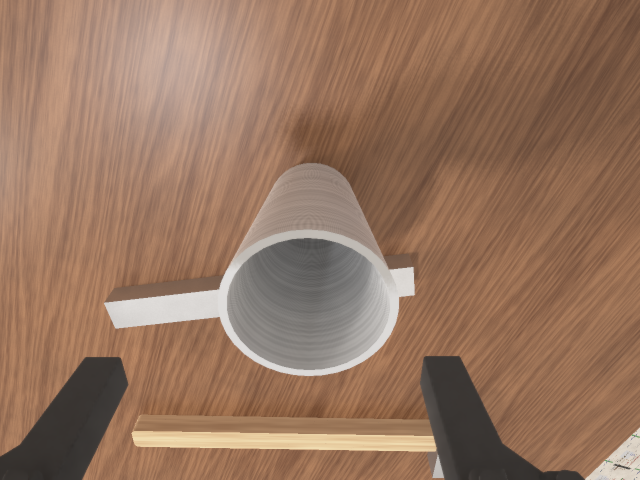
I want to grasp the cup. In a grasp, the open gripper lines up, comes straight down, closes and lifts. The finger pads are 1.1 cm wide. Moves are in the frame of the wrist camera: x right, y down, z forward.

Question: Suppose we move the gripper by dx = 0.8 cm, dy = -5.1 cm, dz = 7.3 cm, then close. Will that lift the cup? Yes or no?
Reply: No

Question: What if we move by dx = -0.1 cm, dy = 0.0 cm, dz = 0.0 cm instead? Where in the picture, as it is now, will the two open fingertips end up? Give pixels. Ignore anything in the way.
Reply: (123, 371) and (419, 370)

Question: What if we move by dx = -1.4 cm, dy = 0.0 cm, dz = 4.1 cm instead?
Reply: (135, 339) and (358, 338)

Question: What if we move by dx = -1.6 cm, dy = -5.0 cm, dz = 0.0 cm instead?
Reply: (64, 188) and (361, 187)
